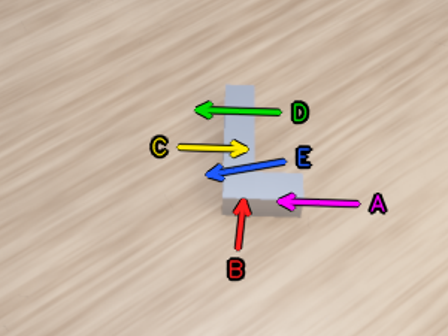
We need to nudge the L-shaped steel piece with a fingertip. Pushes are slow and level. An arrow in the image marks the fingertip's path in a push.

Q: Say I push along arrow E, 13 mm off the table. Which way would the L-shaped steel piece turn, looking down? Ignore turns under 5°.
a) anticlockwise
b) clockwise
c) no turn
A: b
